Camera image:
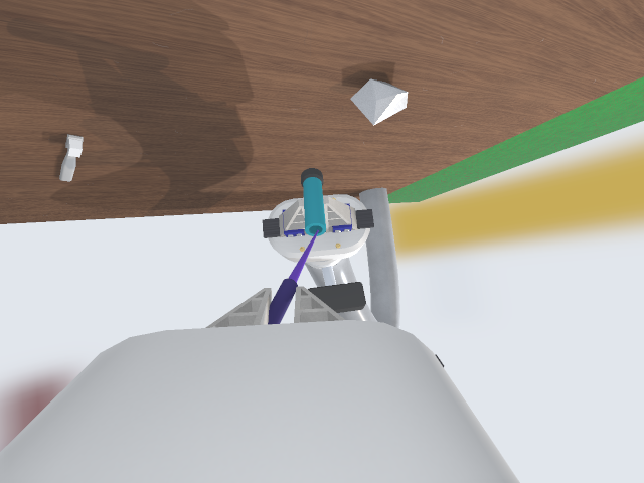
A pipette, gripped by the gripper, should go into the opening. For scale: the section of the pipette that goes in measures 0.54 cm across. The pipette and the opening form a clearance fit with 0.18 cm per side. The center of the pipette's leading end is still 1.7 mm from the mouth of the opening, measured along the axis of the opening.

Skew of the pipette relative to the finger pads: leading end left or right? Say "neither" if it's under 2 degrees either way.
Right
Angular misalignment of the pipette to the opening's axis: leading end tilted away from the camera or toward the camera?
Away
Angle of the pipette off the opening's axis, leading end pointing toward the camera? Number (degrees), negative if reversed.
-8
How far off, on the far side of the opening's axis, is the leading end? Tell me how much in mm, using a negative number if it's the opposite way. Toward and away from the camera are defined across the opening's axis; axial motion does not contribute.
-1.5
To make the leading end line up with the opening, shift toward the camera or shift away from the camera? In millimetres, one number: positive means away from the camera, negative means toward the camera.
+1.5
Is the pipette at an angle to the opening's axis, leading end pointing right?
Yes
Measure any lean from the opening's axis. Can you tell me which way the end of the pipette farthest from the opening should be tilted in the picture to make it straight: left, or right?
Right
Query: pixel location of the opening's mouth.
(315, 230)
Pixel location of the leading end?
(318, 230)
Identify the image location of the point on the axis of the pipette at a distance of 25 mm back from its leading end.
(303, 259)
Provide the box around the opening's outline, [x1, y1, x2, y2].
[308, 225, 322, 234]
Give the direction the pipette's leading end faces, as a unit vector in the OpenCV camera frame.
[0.33, -0.69, 0.65]
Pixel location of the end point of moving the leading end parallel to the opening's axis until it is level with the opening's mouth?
(317, 228)
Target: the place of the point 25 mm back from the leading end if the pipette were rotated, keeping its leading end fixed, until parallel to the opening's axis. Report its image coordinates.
(320, 263)
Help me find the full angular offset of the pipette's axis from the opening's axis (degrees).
24
